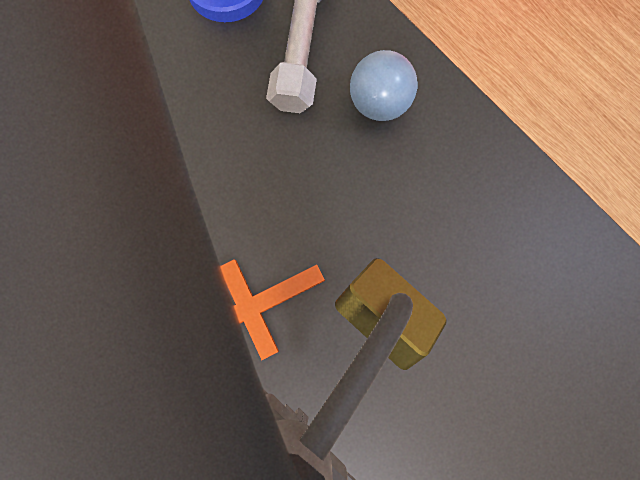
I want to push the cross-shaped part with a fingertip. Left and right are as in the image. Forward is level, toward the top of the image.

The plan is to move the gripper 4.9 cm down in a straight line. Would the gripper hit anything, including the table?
No
